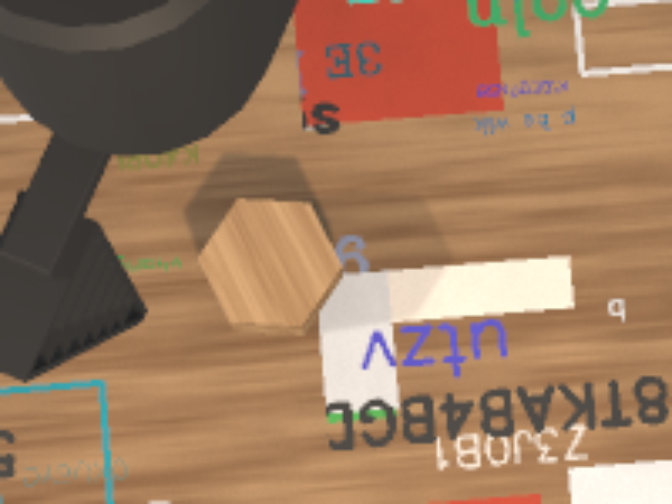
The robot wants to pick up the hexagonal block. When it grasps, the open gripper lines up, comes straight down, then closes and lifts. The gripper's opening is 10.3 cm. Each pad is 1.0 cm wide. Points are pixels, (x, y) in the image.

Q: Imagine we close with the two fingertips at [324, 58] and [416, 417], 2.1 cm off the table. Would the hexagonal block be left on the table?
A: Yes
